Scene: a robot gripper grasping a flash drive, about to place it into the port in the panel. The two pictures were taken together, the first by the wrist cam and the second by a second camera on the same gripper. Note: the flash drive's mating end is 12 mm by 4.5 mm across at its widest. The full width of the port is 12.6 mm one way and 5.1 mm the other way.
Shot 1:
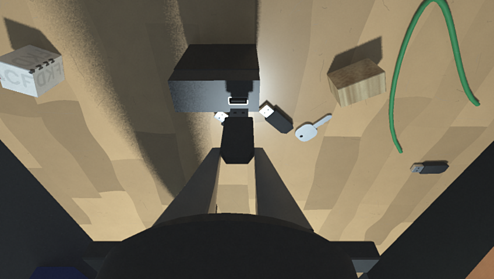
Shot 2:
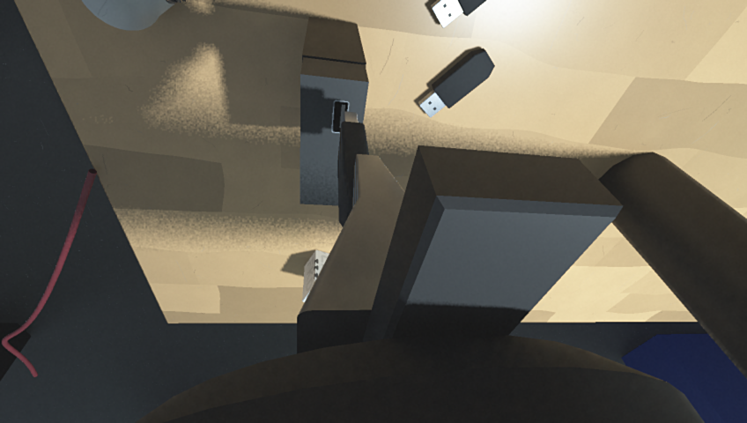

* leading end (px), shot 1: (239,111)
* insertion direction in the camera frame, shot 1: [-0.01, -0.64, 0.77]
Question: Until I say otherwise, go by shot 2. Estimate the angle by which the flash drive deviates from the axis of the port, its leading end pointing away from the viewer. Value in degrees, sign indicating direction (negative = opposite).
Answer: -1
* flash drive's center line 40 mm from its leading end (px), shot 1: (237,152)
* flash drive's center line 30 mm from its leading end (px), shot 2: (353,178)
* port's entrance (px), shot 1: (238,100)
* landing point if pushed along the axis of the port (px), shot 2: (347,115)
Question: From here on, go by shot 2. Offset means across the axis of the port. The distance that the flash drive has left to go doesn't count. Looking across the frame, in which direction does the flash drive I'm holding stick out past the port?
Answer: To the right.
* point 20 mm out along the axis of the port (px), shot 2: (341,145)
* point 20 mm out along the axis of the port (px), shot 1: (237,117)
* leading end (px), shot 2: (348,127)
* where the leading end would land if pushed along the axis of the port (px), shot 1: (239,104)
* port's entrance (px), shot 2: (340,117)
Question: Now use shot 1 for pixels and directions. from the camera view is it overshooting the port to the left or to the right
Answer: to the right
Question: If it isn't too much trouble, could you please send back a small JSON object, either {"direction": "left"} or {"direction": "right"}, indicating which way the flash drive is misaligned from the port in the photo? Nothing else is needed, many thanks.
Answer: {"direction": "right"}
